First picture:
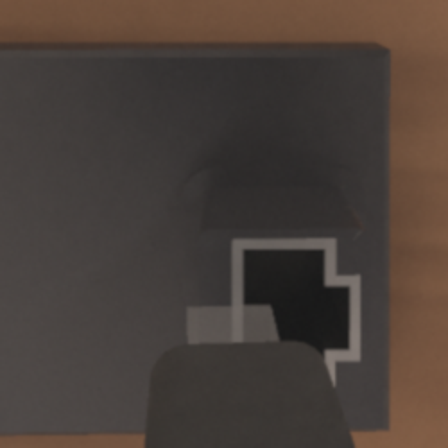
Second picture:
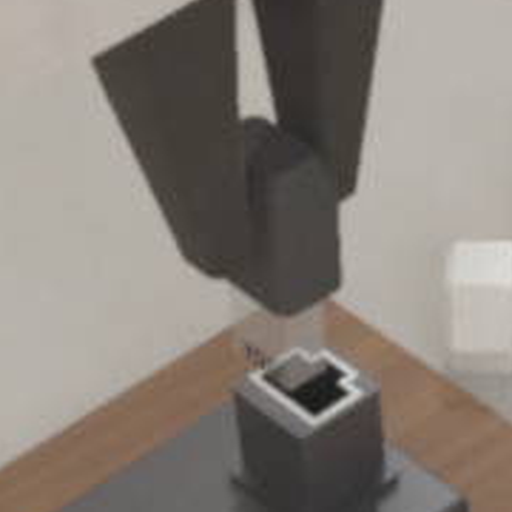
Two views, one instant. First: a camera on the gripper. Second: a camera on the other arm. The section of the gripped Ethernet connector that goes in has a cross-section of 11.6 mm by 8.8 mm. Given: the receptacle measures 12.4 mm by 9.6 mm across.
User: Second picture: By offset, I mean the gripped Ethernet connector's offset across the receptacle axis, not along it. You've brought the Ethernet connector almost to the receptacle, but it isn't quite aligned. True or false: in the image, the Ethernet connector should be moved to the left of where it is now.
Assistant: False
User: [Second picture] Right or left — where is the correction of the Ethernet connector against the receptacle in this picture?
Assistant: Right
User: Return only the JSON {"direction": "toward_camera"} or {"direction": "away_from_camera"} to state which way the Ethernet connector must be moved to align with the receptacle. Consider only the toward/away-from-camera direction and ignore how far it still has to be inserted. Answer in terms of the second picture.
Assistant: {"direction": "away_from_camera"}
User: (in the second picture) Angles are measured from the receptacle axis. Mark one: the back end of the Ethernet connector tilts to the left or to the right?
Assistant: right
